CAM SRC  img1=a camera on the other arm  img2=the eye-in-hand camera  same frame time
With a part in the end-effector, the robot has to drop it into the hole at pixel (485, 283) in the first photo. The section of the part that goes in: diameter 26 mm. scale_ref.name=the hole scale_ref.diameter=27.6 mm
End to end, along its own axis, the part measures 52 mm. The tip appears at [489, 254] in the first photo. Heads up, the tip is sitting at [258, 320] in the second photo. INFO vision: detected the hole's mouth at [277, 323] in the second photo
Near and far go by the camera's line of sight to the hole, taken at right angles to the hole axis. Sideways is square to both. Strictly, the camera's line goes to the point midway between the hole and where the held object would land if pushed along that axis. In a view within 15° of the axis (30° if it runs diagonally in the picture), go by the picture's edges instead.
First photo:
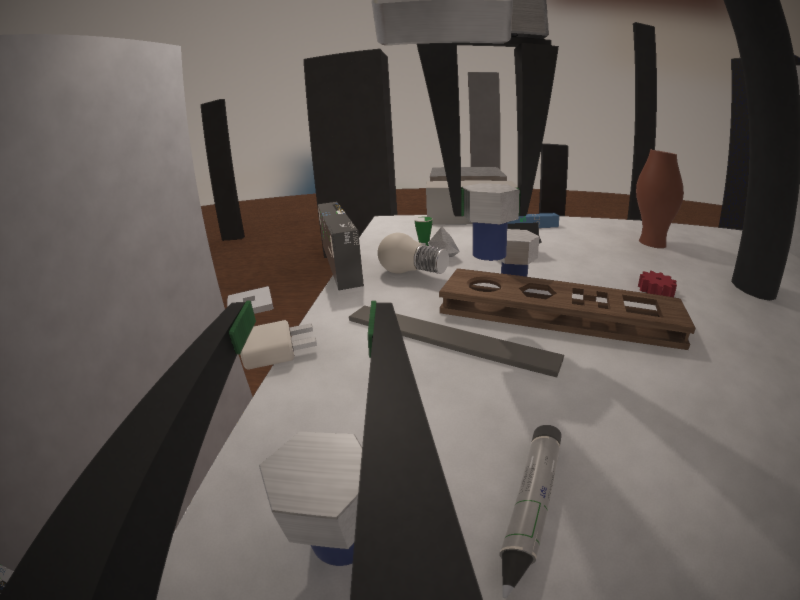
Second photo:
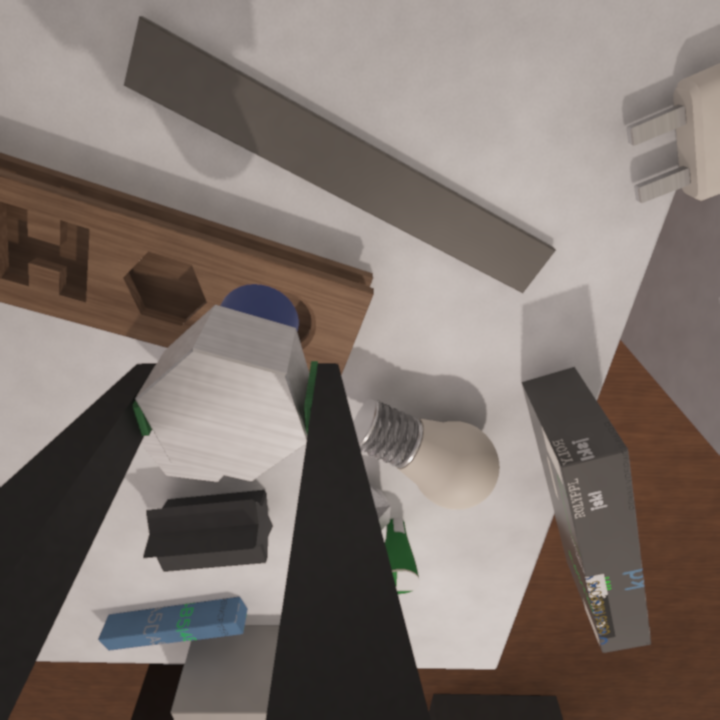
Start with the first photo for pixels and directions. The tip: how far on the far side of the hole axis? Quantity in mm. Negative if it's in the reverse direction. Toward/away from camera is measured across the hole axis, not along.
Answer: -19.4

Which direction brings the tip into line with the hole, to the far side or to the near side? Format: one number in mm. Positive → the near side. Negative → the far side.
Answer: -19.4

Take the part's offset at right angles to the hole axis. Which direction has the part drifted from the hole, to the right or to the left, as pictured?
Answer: It has drifted to the right.

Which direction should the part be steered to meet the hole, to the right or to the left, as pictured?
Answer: It should be steered to the left.

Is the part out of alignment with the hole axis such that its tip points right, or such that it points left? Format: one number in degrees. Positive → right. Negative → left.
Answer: 0.6

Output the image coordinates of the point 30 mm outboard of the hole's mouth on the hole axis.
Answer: [486, 250]

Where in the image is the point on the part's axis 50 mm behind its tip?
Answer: [490, 190]

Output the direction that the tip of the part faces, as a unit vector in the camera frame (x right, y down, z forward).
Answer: [0.07, 0.89, 0.45]

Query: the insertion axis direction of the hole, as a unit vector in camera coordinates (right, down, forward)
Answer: [0.06, 0.89, 0.45]

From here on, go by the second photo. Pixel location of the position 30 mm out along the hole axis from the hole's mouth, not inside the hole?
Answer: [265, 364]

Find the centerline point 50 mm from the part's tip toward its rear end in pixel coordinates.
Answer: [226, 417]

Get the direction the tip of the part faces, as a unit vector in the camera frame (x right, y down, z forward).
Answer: [-0.01, -0.55, 0.84]

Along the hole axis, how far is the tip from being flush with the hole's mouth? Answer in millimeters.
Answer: 33.3 mm

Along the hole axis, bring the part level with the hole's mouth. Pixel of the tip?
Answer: [273, 278]

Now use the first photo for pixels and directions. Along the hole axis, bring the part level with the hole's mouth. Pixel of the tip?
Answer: [487, 294]
